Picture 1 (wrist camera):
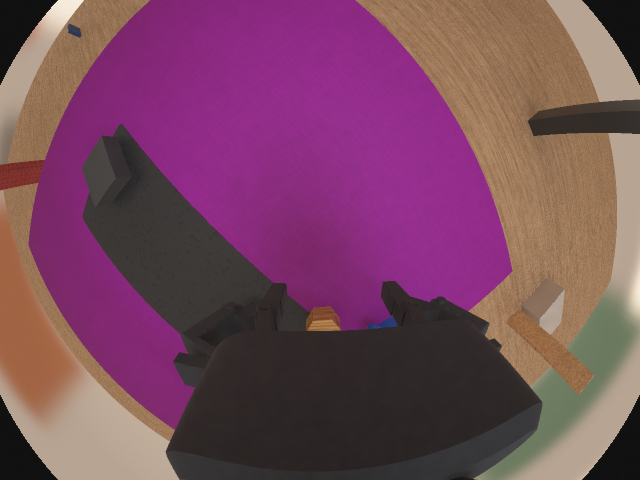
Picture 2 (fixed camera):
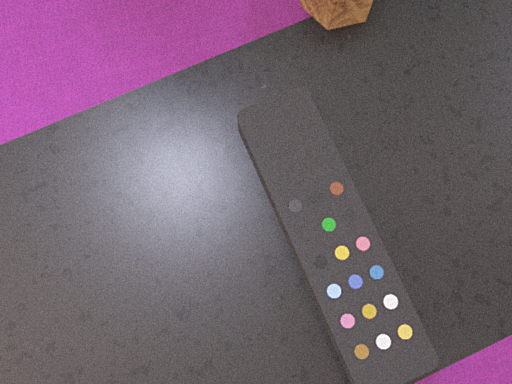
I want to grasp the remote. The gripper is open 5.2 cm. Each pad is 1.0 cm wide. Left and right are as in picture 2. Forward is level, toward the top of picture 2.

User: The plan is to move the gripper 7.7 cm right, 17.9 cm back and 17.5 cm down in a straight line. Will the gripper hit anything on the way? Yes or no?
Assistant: Yes
